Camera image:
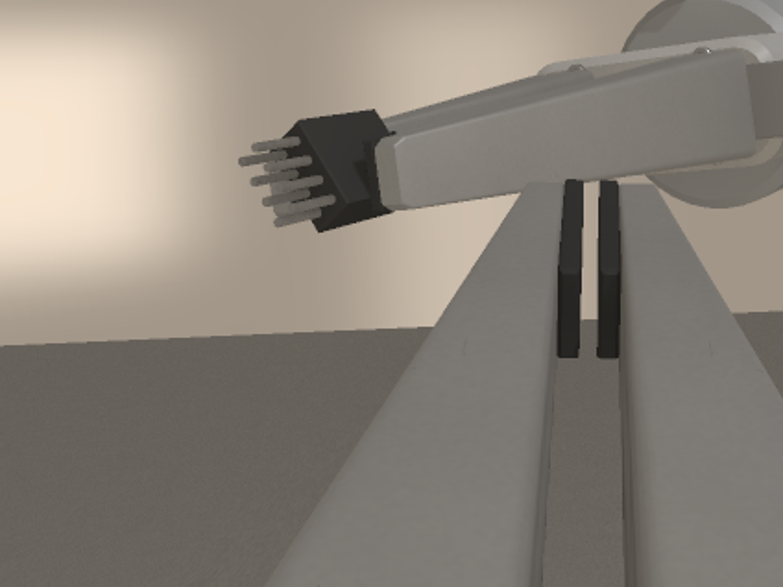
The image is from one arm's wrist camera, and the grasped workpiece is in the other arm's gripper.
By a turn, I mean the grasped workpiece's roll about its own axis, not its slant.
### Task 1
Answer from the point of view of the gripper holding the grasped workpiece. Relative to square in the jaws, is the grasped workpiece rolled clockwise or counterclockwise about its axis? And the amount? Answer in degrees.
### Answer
31° clockwise
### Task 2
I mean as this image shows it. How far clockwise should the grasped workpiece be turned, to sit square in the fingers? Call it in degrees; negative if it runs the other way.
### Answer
31
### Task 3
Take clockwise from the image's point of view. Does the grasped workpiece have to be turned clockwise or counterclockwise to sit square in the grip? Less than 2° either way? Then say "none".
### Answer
Clockwise
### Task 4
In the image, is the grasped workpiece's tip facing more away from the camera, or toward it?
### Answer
Toward
